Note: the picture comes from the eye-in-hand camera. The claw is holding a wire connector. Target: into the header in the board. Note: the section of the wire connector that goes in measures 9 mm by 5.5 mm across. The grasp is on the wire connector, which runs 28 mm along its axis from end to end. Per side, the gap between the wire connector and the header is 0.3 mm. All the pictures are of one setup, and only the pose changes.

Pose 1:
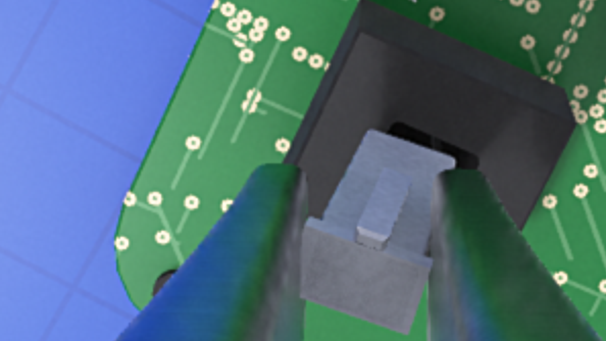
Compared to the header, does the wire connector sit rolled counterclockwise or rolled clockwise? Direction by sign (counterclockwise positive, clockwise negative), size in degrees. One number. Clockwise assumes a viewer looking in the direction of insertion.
8
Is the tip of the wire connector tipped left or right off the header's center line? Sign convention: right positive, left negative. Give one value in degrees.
8

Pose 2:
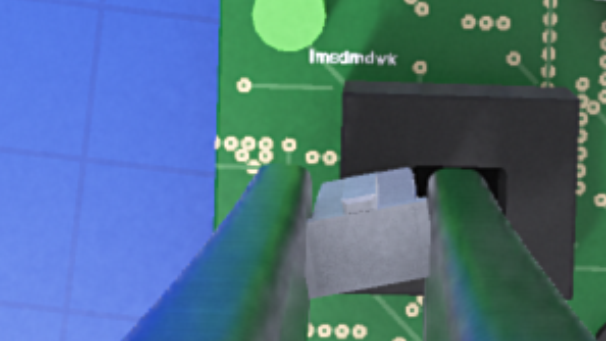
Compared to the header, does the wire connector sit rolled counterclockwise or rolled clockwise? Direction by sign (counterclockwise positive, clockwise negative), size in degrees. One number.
12
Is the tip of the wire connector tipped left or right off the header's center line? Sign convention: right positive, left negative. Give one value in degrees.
0

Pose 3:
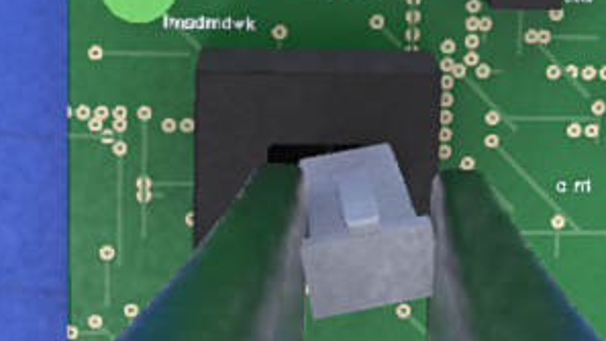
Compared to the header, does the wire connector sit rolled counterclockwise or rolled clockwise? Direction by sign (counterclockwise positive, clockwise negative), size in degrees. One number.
11
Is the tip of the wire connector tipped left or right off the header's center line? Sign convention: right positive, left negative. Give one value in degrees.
-2

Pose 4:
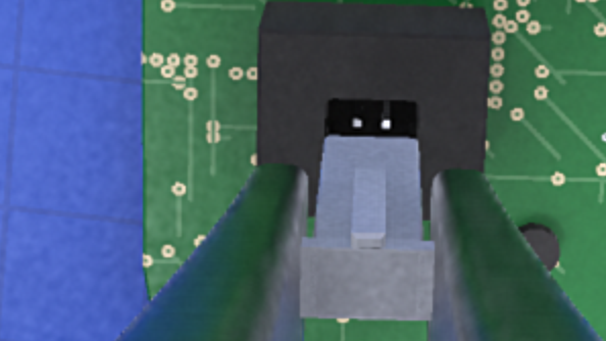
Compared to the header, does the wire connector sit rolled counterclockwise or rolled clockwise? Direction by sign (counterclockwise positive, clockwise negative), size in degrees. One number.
0
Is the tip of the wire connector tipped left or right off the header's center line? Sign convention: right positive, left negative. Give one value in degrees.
0

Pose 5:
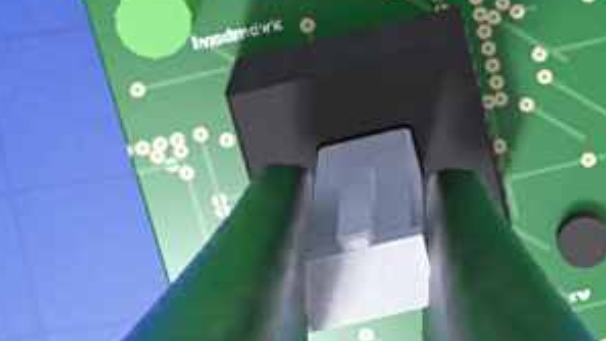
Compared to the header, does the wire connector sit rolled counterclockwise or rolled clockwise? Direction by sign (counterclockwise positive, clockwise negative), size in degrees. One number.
0
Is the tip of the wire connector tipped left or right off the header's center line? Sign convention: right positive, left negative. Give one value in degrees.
0

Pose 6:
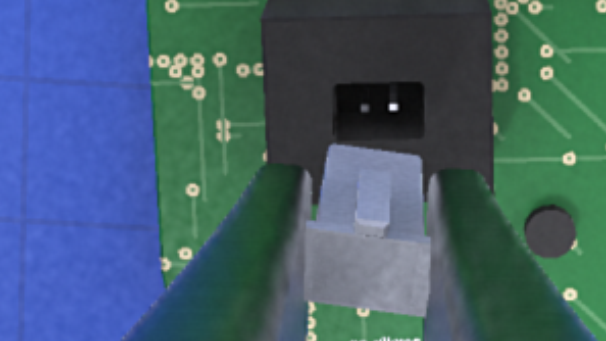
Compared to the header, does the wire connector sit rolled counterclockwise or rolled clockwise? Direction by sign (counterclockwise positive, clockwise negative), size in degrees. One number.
-10
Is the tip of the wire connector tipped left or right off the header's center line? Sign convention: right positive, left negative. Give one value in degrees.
0

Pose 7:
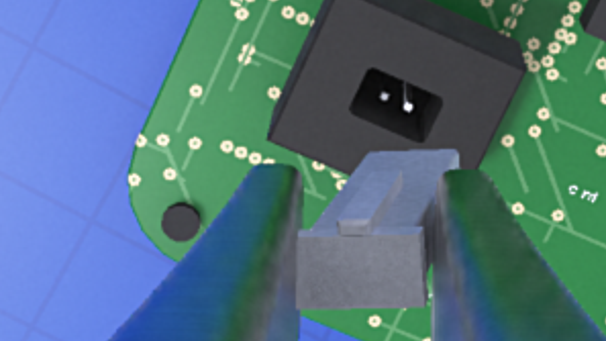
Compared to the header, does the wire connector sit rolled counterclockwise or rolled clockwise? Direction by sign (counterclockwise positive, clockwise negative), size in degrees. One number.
30
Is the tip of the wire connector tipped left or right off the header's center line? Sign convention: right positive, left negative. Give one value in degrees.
10

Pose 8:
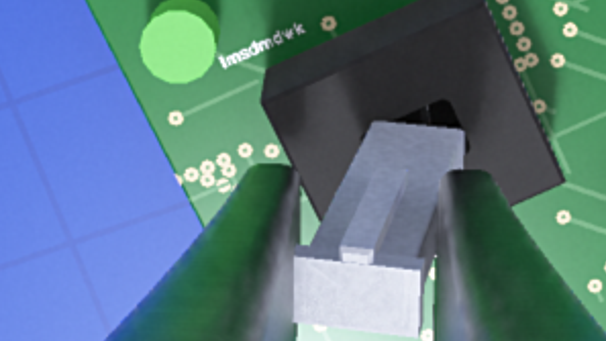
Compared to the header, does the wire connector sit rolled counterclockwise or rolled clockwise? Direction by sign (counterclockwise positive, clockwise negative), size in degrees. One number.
-26
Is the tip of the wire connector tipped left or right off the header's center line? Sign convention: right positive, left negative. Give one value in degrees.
14
